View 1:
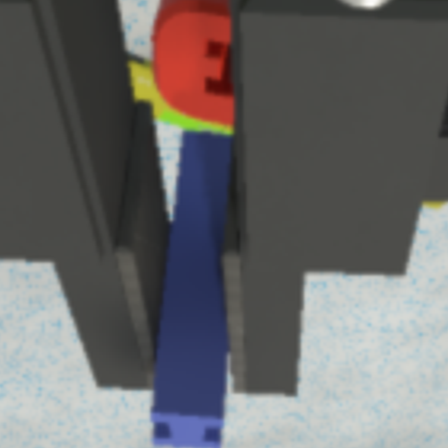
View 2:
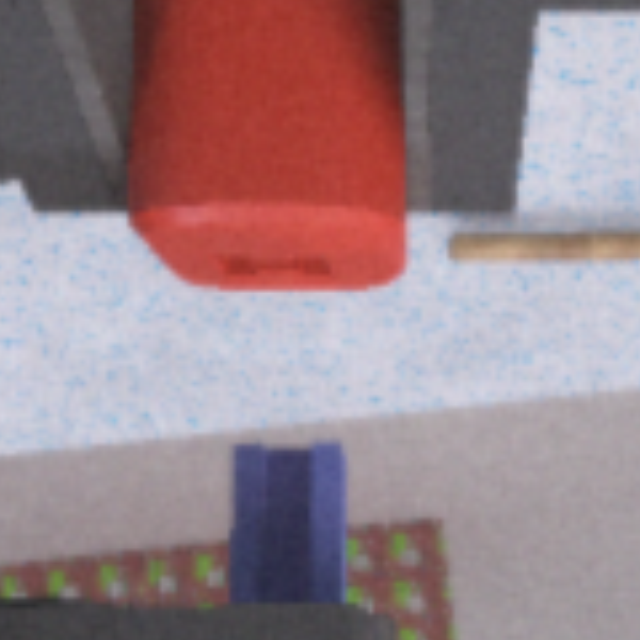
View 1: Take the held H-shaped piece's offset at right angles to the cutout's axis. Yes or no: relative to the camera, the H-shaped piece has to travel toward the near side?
Yes
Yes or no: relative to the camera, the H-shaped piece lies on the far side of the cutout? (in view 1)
Yes
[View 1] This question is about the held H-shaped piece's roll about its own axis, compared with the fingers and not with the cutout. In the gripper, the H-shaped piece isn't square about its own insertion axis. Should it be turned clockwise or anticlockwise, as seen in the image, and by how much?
anticlockwise, 6°
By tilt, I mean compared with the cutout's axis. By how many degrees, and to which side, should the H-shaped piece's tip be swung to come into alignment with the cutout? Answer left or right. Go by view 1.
5 degrees, right
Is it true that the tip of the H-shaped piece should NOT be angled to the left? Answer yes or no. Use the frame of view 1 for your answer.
yes
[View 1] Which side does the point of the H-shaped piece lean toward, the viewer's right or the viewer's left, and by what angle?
The viewer's left, 5°
